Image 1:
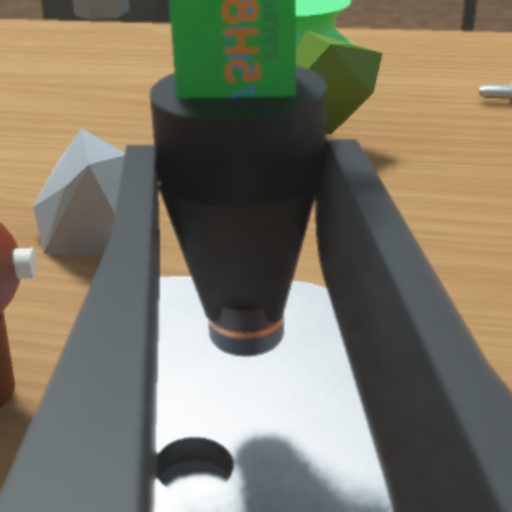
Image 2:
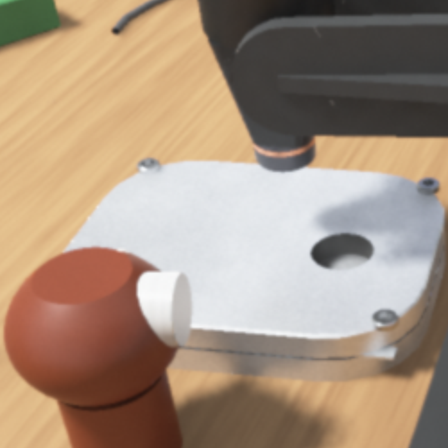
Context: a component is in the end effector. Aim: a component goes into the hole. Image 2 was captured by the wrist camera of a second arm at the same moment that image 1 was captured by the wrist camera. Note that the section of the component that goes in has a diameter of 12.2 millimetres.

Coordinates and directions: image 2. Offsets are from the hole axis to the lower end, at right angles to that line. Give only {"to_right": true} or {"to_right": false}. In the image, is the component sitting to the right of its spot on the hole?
{"to_right": false}
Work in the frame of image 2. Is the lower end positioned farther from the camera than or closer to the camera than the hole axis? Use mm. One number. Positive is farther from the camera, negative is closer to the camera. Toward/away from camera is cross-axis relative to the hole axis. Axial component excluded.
11
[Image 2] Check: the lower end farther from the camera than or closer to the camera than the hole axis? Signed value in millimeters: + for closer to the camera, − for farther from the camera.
-11
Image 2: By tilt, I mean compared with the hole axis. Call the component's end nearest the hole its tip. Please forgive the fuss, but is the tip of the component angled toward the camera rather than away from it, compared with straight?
No
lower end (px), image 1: (246, 334)
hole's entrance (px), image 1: (193, 464)
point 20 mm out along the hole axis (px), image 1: (189, 362)
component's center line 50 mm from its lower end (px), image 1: (235, 30)
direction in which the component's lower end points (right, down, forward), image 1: [0.06, 0.89, 0.45]
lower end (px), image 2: (286, 156)
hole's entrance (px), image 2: (342, 251)
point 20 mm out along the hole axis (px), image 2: (334, 166)
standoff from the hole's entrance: 17 mm
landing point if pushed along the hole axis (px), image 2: (295, 225)
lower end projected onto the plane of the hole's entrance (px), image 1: (246, 416)
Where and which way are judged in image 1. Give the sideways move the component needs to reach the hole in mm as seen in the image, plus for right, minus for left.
-9 mm
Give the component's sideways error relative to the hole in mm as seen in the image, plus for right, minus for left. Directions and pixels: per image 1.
+9 mm
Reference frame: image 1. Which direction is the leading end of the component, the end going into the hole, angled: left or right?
right
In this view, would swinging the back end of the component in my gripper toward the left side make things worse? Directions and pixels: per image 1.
Yes
